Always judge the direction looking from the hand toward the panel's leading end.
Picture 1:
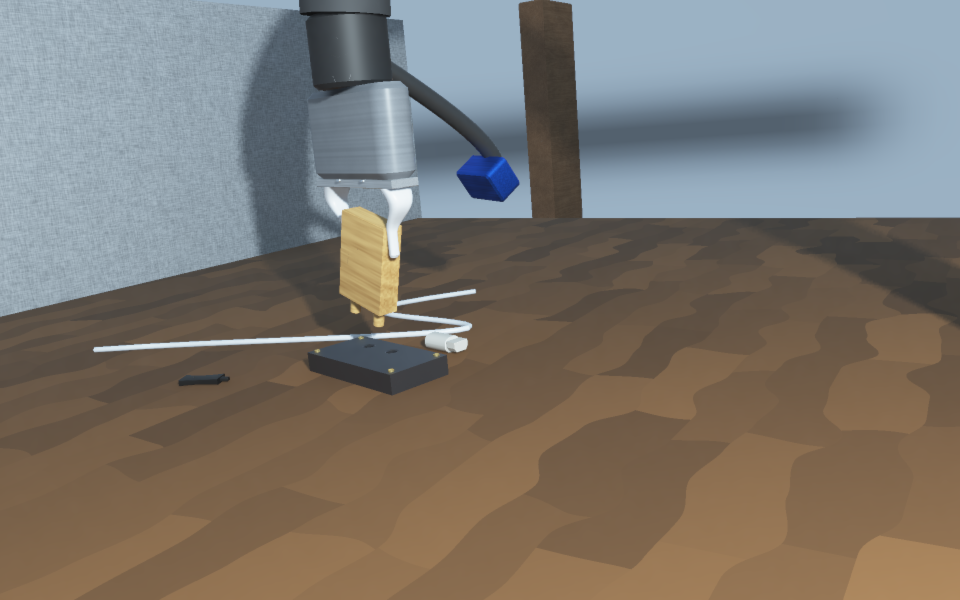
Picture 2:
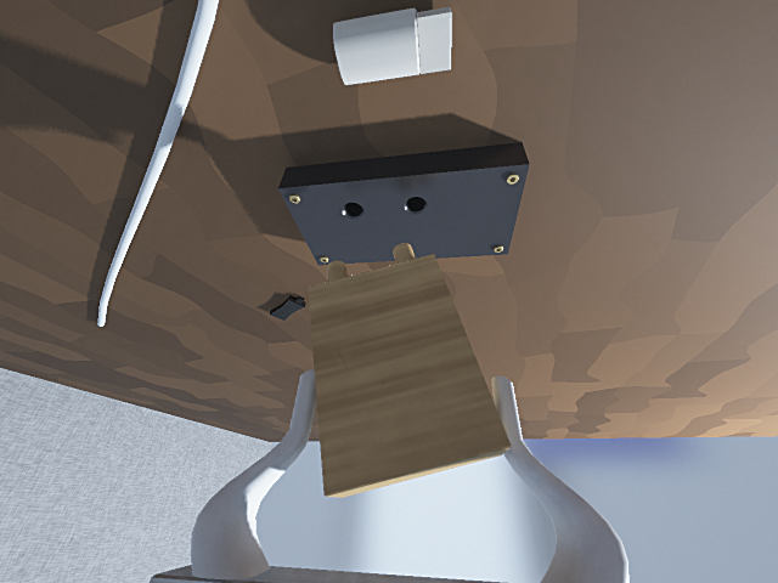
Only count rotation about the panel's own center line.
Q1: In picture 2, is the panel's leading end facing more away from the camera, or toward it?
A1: Away
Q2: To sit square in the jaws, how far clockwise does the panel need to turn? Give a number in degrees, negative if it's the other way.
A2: +7
